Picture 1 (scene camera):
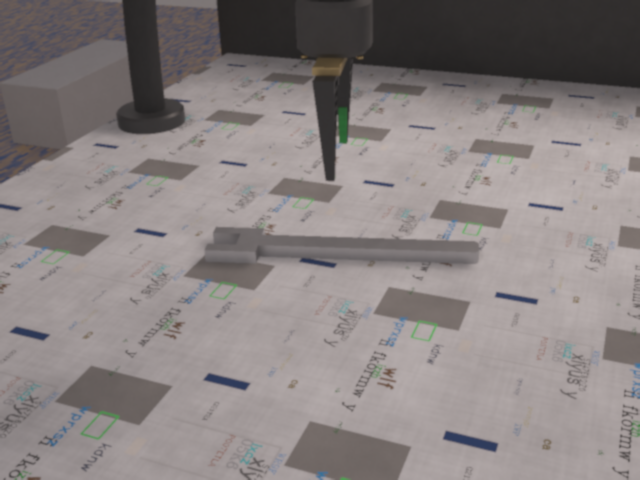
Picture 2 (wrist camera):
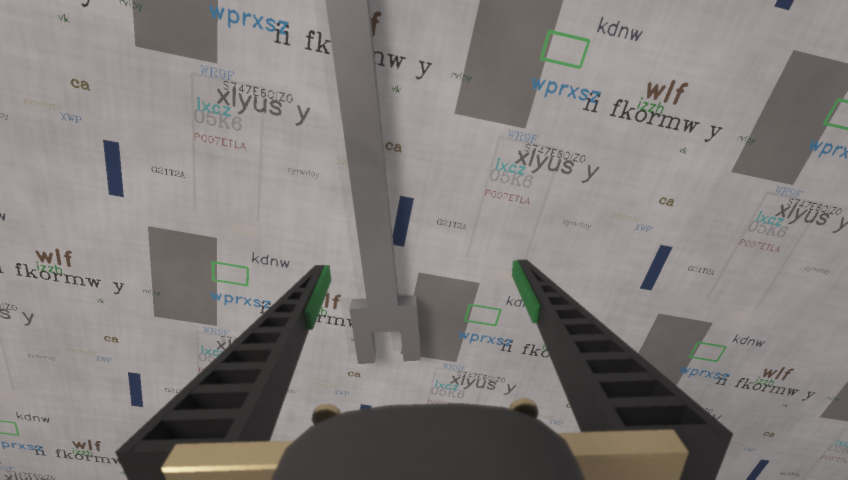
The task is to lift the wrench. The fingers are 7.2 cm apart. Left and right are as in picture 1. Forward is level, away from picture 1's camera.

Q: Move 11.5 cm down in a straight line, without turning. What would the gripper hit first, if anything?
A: The wrench
